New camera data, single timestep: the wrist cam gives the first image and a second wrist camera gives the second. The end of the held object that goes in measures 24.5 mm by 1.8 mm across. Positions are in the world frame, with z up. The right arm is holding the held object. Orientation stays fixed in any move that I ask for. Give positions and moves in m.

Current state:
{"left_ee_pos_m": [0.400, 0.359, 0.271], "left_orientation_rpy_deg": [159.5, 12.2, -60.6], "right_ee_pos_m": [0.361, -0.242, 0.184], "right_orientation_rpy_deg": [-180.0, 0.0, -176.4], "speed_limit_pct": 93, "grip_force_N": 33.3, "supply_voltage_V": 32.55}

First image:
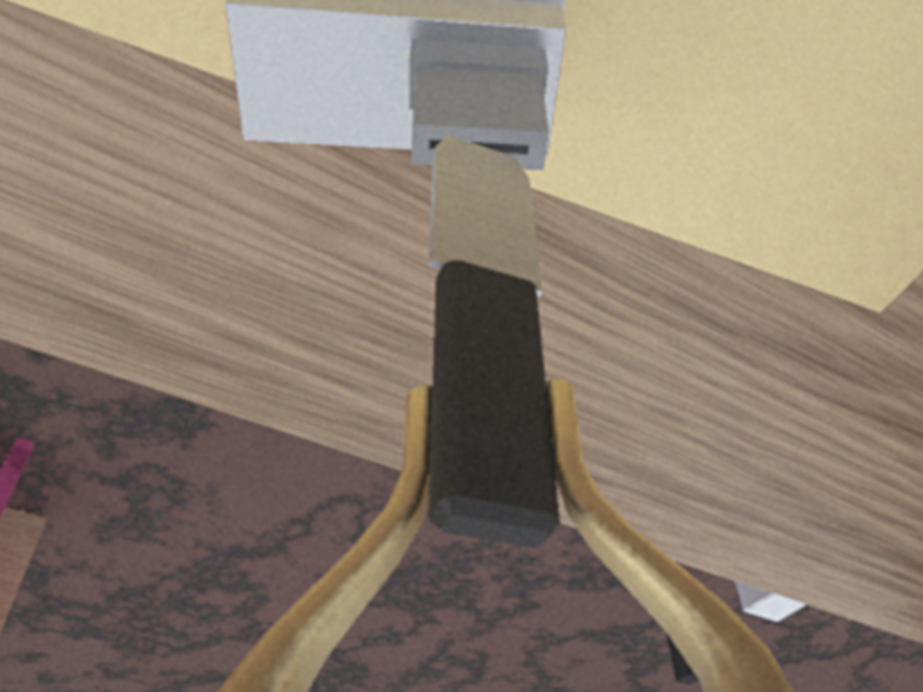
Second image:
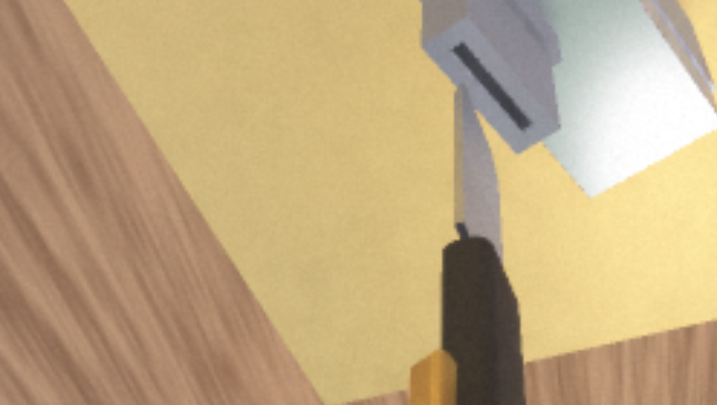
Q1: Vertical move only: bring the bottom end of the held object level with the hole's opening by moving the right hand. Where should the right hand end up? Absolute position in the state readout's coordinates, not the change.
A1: [0.361, -0.242, 0.177]

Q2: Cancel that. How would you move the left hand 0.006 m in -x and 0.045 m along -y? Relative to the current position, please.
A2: [-0.006, -0.045, 0.000]
